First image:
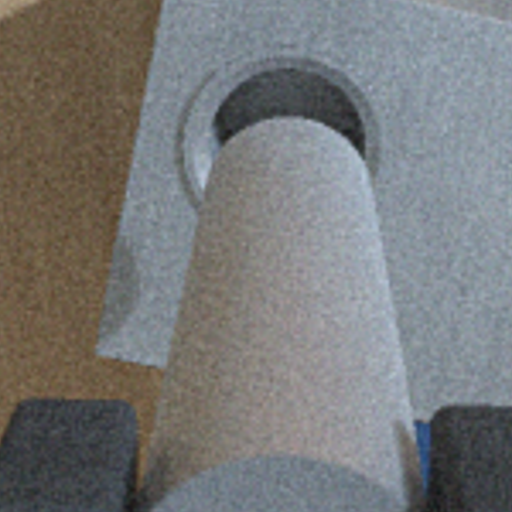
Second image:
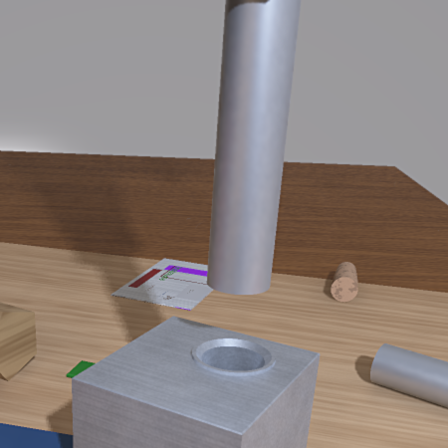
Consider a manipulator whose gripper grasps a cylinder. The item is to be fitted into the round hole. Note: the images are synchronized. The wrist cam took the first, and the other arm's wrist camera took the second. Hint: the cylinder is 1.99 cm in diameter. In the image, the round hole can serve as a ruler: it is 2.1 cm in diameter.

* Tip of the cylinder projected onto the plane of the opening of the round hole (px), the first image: (288, 152)

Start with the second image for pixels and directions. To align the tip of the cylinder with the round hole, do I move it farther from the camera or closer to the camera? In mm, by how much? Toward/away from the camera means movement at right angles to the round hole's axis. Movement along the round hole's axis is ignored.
0 mm

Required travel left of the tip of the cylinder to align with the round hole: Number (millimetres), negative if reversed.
0
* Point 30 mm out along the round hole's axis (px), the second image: (241, 267)
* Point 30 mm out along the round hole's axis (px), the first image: (285, 207)
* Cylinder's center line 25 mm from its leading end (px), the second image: (245, 204)
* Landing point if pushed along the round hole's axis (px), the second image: (232, 354)

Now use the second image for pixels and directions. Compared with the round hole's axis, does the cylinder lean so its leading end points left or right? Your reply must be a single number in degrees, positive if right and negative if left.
0
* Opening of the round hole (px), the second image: (233, 354)
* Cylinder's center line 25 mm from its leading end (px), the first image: (287, 261)
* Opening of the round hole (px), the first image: (287, 148)
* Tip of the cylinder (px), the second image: (238, 283)
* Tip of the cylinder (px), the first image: (288, 199)
